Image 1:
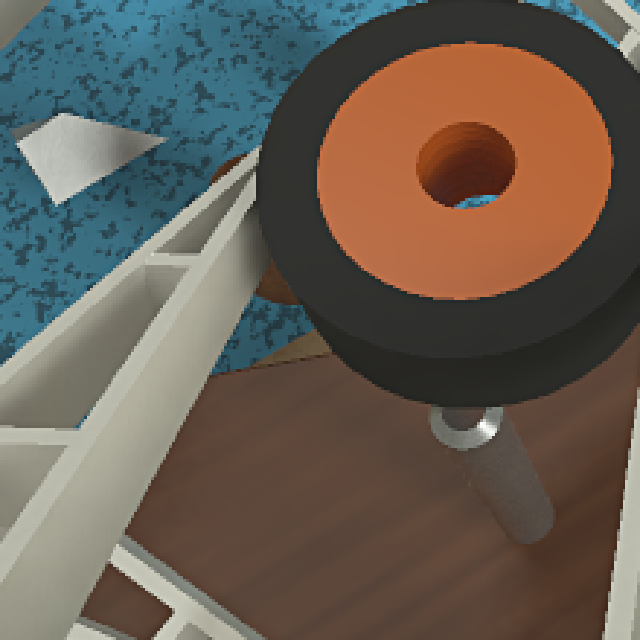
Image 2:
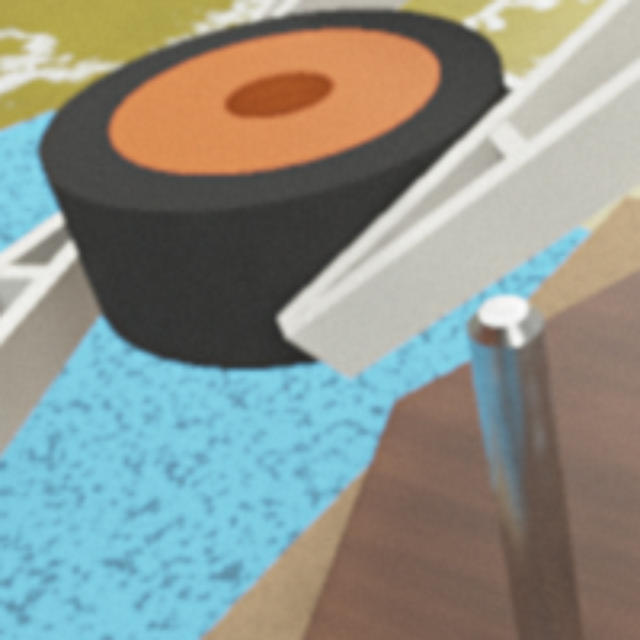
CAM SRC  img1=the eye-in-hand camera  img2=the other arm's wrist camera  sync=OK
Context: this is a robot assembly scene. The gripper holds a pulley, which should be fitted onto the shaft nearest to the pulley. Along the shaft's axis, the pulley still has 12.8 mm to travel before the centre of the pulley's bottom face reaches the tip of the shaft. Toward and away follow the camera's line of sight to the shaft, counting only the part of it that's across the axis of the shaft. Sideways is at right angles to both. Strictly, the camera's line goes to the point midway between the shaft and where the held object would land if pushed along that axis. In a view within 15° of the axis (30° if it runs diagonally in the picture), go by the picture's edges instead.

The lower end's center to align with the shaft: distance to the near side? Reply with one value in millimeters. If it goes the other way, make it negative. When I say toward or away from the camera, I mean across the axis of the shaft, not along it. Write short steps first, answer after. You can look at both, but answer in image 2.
Image 2: lower end at (322, 245), shaft at (502, 311)
Image 1: lower end at (484, 234), shaft at (463, 409)
Let g be the gap along the axis, d the offset away from image 2's camera, and s the offset to the right in image 2
s ≈ -16.2 mm
In image 2 it looks 8.9 mm out along the axis: 0.8 g + 0.59 d + 0.05 s = 8.9
In image 1 it looks 15.2 mm out along the axis: 0.32 g - 0.7 d - 0.64 s = 15.2
Solving: g = 12.9 mm, d = -1.0 mm
Answer: -1.0
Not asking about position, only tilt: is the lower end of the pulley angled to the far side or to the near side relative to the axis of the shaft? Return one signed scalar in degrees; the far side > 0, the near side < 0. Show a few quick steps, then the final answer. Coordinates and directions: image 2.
If it were straight, the pulley would be seen about 58° from end-on
It's seen about 60° from end-on
Its tail end leans 60 - 58 = 2° to the far side, so its lower end points to the near side
Answer: -2
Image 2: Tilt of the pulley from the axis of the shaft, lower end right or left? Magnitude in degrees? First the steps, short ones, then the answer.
Lower end at (322, 245)
10 mm back along its center line: (296, 155)
If it were straight, that would be at (300, 155)
The difference has a component of 4.0 px left
At about 11.39 px/mm, that's 4.0 / 11.39 = 0.4 mm
Its tail end leans asin(0.4 / 10) = 2° that way, so its lower end points right
Answer: 2 deg right
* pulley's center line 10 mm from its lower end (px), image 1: (473, 193)
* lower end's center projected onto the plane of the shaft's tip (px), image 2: (347, 348)
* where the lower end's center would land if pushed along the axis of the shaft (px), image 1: (500, 277)
